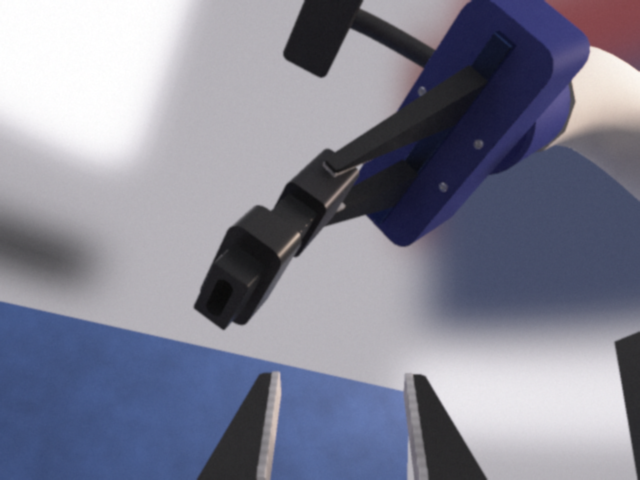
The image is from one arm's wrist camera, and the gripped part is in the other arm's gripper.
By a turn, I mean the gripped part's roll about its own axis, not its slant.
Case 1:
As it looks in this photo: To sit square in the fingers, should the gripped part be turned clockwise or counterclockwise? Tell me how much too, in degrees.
1° clockwise
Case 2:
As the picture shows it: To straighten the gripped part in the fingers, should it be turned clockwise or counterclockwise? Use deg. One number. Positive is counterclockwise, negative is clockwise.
-1
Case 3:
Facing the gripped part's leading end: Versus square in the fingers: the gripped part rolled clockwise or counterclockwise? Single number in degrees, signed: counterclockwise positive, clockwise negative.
1
